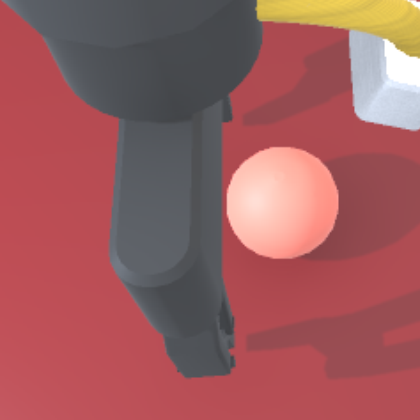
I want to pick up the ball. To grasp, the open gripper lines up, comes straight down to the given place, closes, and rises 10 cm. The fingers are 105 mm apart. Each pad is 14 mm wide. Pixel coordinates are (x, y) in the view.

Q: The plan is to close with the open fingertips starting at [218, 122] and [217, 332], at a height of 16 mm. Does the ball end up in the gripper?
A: No
